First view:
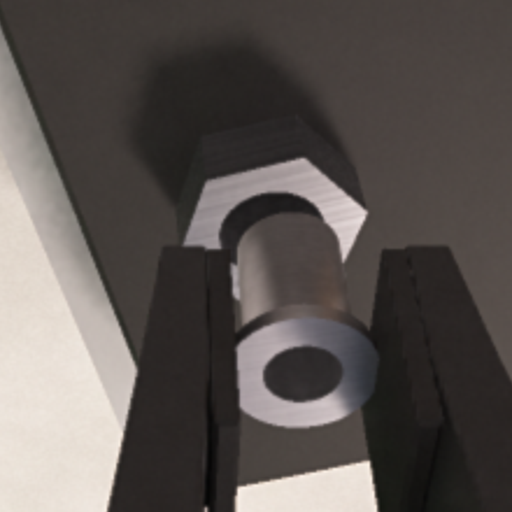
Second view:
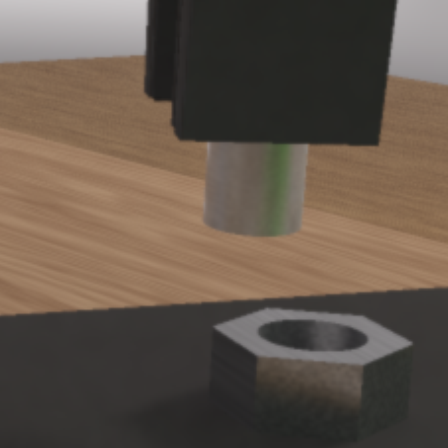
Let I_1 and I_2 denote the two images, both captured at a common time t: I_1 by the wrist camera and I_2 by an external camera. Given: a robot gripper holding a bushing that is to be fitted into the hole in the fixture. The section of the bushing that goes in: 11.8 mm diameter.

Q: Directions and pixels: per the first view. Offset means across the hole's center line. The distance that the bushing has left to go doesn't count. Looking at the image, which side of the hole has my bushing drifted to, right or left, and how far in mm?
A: Right, 1.5 mm

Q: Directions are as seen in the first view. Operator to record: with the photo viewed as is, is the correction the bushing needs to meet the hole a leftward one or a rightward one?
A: Leftward

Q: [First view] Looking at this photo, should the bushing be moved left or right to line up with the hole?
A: It should be moved left.

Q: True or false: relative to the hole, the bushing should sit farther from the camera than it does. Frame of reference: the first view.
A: True

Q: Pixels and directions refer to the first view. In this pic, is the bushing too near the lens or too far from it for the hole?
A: Too near

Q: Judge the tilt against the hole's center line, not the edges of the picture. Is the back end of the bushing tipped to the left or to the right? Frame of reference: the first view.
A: left
